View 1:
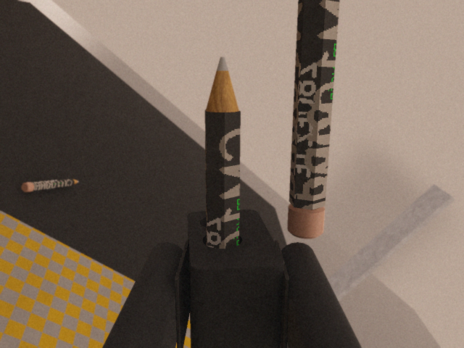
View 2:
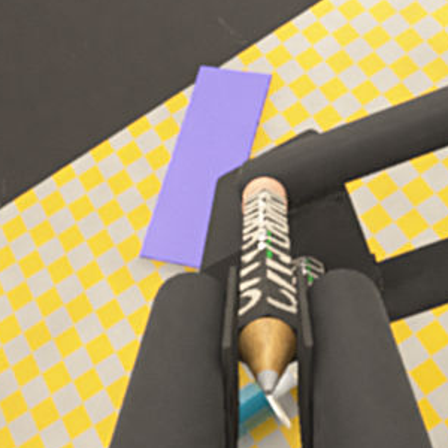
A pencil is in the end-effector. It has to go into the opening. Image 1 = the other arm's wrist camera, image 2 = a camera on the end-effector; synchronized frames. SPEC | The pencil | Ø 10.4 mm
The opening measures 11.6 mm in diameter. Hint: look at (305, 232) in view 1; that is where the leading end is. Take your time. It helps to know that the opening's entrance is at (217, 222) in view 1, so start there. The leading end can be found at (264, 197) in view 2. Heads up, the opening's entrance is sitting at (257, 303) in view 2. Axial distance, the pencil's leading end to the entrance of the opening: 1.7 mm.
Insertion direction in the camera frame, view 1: [-0.01, 0.97, 0.26]
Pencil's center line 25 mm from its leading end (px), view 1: (309, 149)
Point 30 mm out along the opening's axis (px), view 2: (256, 361)
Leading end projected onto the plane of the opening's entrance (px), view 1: (304, 238)
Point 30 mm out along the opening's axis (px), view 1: (217, 129)
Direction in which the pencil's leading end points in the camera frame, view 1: [-0.01, 0.97, 0.26]
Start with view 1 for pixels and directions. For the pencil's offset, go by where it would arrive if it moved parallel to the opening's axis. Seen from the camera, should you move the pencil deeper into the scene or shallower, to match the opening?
Deeper
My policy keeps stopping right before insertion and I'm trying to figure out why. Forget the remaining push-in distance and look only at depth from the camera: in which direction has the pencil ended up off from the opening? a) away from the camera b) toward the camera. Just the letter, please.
b
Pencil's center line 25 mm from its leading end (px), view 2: (265, 231)
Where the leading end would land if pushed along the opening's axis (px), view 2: (264, 195)
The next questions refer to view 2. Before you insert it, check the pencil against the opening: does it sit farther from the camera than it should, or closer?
Closer
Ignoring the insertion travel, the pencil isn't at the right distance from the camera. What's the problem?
It's too close to the camera.
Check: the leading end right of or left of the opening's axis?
Right
